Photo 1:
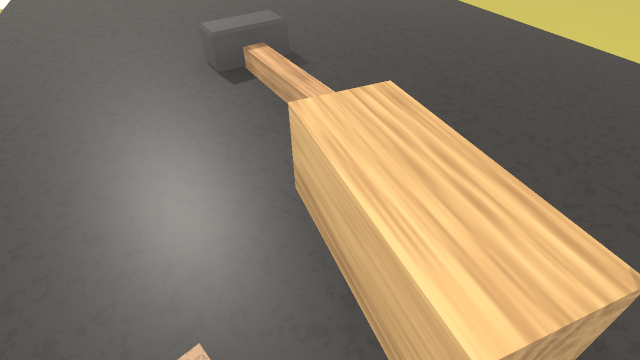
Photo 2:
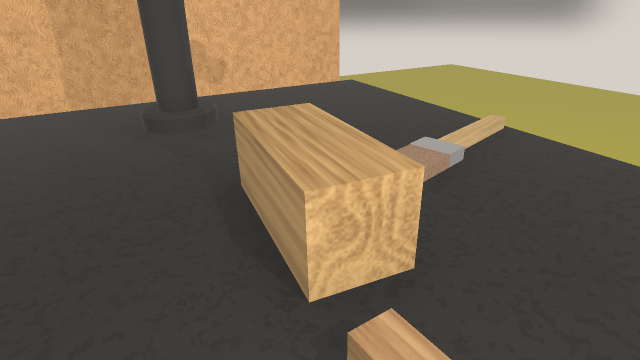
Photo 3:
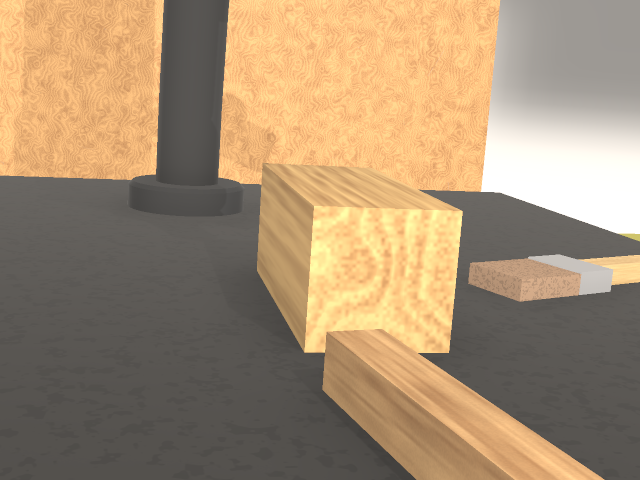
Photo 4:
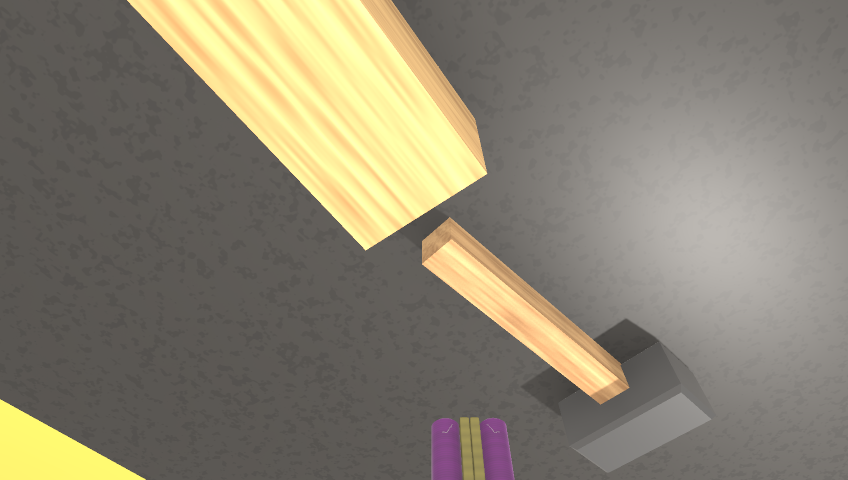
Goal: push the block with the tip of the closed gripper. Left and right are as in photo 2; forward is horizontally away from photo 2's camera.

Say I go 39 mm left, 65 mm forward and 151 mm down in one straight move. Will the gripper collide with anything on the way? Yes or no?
Yes
